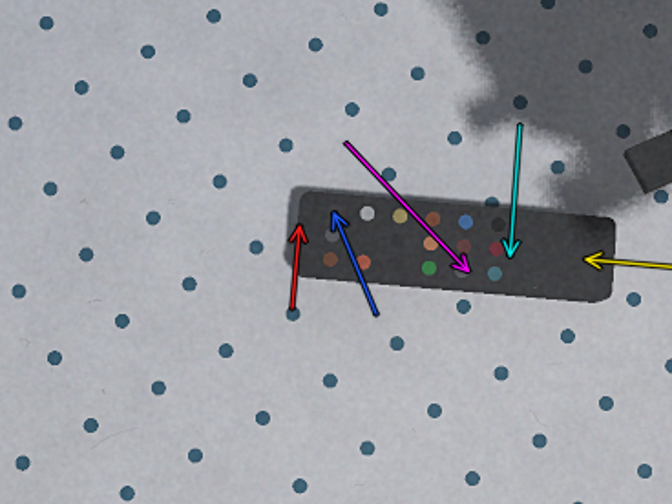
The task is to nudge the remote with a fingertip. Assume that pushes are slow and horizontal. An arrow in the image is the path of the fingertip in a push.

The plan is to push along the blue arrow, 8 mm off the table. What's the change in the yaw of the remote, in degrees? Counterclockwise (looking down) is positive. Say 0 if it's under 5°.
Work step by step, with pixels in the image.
The push goes from (376, 314) to (334, 213).
In the image, it goes mostly up.
The center of mass is at (453, 247).
The push's line passes left of the center of mass.
Pushing up, left of the center of mass, turns it clockwise.
Answer: -25
